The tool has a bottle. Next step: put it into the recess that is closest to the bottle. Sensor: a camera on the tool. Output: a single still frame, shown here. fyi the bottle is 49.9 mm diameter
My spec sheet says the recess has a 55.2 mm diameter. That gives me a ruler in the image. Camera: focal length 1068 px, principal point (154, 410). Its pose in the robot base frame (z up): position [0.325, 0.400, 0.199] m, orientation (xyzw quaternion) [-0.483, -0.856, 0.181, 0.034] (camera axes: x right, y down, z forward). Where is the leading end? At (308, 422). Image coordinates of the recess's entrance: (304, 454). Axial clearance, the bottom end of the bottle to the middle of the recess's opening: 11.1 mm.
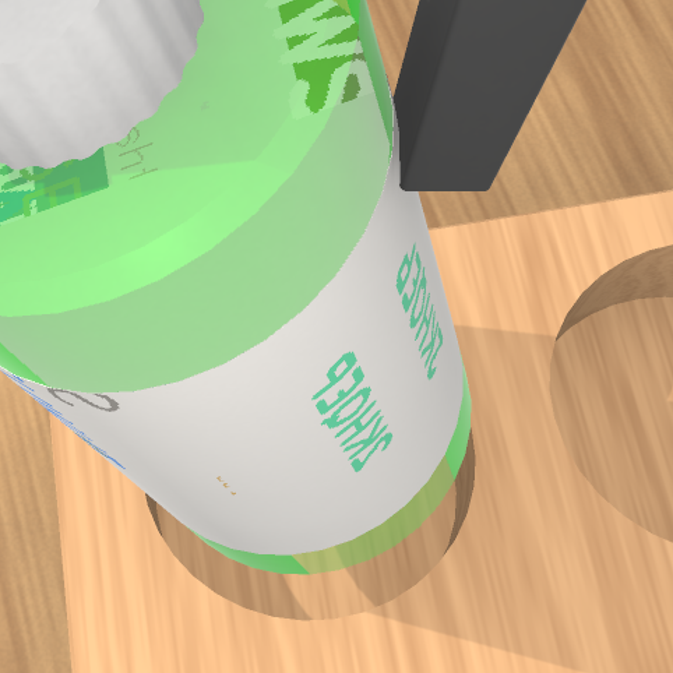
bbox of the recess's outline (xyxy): [141, 304, 474, 620]
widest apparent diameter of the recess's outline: 333 px
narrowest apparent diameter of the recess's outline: 313 px
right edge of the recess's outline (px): (475, 462)
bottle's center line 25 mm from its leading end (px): (266, 356)
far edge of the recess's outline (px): (311, 304)
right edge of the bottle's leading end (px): (458, 415)
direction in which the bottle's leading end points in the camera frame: [0.36, 0.37, 0.86]
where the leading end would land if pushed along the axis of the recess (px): (307, 444)
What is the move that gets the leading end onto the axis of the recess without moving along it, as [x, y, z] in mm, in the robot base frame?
[1.7, 0.5, 0.0]
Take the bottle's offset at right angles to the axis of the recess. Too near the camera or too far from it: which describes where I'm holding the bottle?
Too far from it.
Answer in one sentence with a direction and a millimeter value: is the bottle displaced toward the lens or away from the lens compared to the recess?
It is displaced 1.7 mm away from the lens.
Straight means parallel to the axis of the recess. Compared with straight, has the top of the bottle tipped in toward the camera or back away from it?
It has tipped 2 degrees back away from the camera.
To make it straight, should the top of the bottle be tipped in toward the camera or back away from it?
It should be tipped 2 degrees in toward the camera.
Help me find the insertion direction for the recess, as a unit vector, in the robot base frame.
[0.00, 0.00, -1.00]
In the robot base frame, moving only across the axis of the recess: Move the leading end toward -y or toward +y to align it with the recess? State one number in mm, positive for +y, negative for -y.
+0.5
